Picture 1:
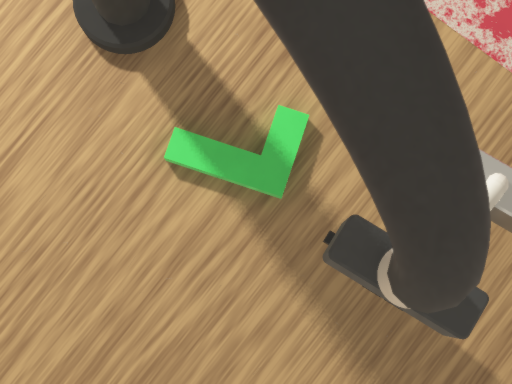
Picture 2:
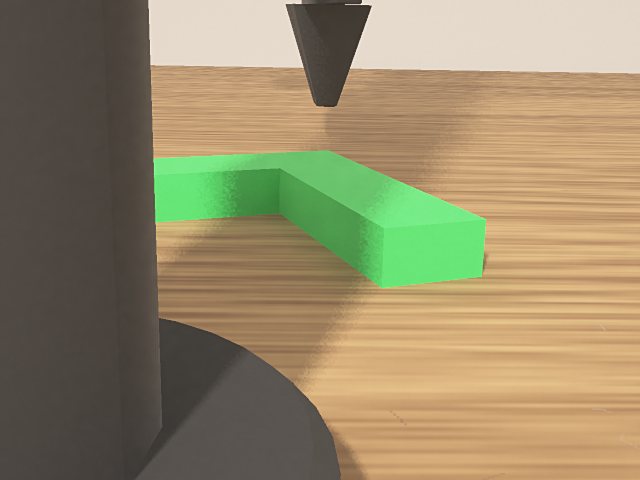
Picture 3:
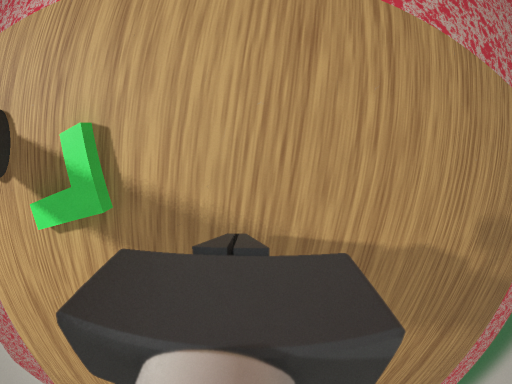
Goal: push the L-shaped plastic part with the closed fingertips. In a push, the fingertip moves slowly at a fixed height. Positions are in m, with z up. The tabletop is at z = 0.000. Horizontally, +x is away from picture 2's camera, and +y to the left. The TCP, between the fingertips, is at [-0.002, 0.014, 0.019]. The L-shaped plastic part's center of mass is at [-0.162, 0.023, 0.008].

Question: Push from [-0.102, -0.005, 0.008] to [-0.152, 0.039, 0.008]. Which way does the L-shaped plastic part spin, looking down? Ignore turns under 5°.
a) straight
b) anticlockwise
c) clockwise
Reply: b
